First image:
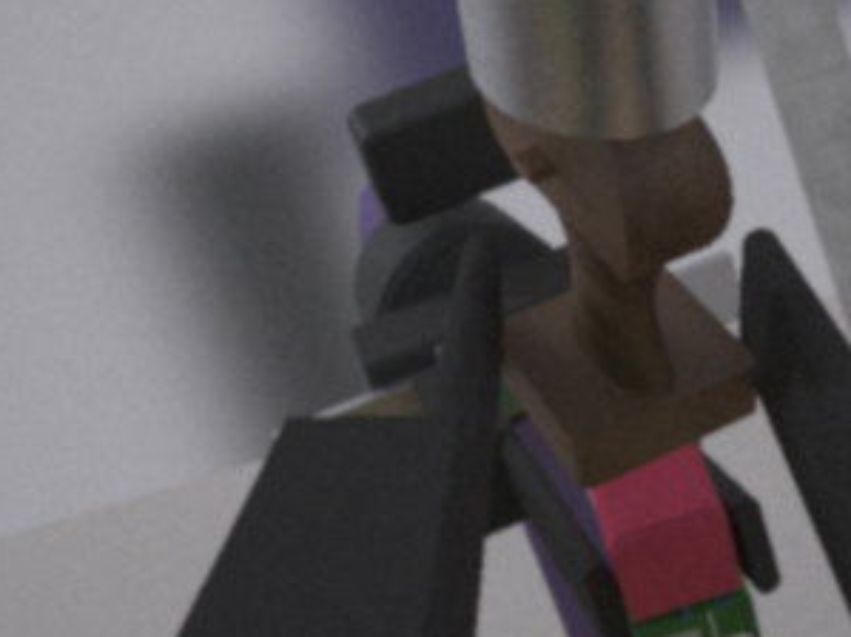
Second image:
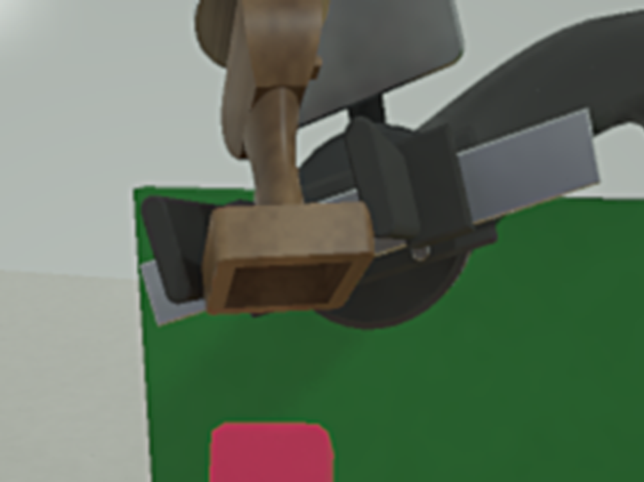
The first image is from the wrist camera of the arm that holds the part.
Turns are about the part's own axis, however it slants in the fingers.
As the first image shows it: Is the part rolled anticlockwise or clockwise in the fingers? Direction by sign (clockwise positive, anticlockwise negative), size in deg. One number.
-26
